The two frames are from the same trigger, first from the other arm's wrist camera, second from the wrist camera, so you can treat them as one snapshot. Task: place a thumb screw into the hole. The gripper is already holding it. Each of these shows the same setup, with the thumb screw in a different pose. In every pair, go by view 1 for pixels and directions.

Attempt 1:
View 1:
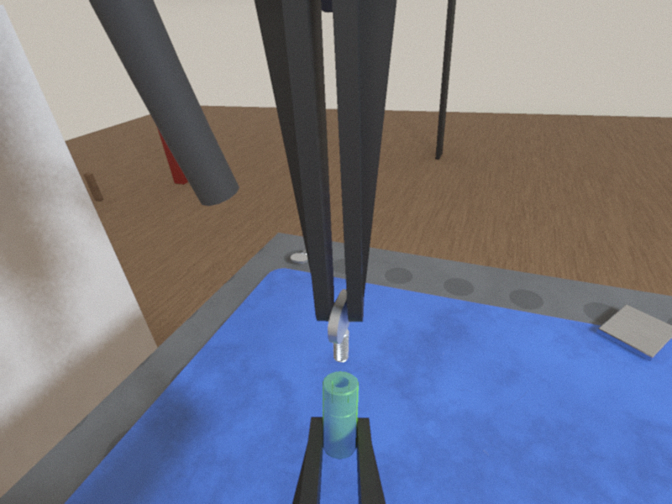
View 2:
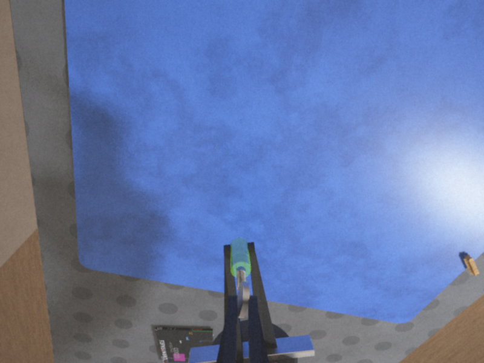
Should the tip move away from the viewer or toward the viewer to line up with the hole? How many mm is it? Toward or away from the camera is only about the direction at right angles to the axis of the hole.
Toward, 3.7 mm
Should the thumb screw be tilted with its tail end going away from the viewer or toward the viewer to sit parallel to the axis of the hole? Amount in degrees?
Away, 9°
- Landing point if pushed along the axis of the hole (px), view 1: (340, 374)
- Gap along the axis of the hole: 7.0 mm

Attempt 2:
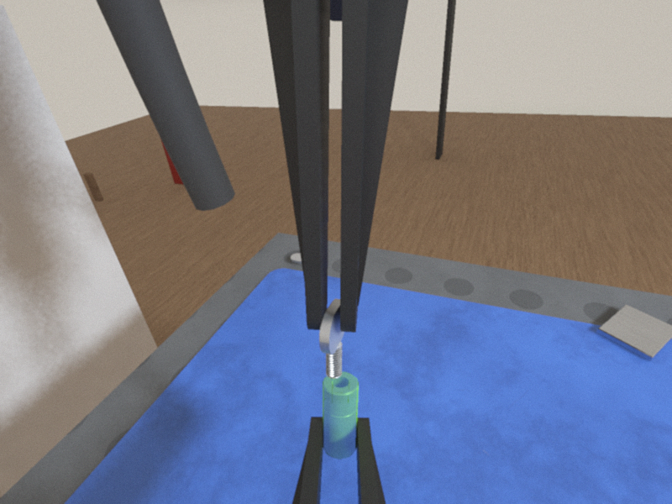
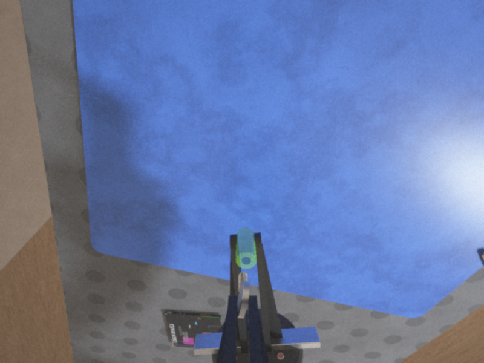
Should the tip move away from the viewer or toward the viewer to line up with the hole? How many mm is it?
Away, 4.5 mm
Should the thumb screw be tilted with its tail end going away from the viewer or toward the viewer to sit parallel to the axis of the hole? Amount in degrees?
0°
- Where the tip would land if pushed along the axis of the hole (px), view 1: (333, 391)
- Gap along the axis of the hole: 6.6 mm
